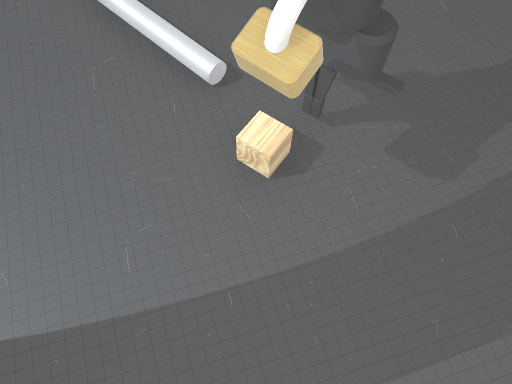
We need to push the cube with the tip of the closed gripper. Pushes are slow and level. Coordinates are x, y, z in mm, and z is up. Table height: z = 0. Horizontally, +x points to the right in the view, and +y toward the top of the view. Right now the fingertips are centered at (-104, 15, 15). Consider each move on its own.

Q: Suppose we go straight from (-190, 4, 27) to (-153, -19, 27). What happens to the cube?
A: It slides along with almost no turn.

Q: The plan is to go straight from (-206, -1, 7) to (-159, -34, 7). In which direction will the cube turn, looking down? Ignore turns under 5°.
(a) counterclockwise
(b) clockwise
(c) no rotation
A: a

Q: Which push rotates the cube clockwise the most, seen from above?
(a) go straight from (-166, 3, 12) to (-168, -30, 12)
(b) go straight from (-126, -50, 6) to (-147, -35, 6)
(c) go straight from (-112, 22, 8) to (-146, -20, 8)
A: (b)
